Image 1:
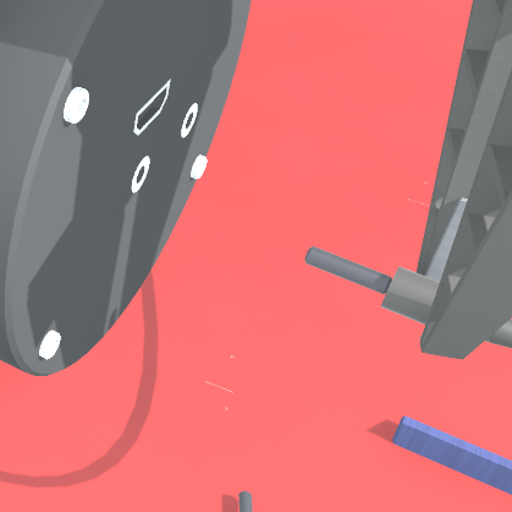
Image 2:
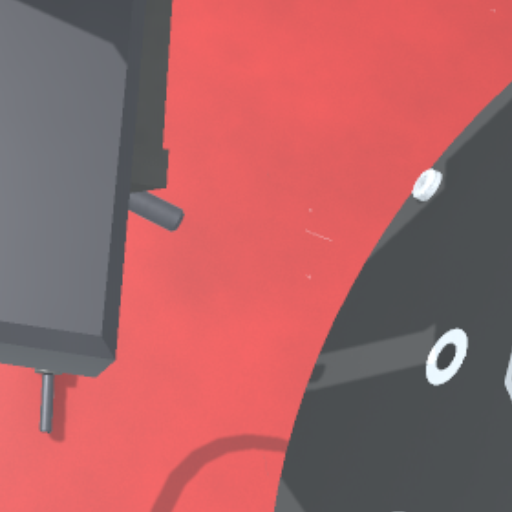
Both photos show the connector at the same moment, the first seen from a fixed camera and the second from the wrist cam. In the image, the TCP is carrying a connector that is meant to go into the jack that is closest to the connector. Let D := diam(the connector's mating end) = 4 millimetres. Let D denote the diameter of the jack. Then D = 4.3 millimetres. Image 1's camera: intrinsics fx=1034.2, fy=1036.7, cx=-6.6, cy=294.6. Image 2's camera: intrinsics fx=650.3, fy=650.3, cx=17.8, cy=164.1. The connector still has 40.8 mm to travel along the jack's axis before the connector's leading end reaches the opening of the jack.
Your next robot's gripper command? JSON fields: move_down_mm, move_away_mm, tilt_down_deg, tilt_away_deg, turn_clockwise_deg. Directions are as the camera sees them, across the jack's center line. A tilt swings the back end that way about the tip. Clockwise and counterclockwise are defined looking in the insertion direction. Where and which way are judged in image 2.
{"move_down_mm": -0.2, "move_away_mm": -2.9, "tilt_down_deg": 0, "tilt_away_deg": 0, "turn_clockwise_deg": 0}
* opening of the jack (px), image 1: [140, 174]
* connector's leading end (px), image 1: [307, 253]
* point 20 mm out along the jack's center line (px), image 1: [221, 206]
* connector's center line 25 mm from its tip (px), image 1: [423, 299]
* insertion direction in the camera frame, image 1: [-0.84, -0.39, 0.37]
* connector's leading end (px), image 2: [180, 222]
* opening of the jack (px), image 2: [446, 356]
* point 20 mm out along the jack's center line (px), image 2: [311, 287]
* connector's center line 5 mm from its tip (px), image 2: [151, 207]
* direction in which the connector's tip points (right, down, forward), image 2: [0.87, 0.45, -0.19]
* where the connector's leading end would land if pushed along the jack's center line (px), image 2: [436, 353]
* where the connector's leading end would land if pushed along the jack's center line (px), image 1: [137, 186]
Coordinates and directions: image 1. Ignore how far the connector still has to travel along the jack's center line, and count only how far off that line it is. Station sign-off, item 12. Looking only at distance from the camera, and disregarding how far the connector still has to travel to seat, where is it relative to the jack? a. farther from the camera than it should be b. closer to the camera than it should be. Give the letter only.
a
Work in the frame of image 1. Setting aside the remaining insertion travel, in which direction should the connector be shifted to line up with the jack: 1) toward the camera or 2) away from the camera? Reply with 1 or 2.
1
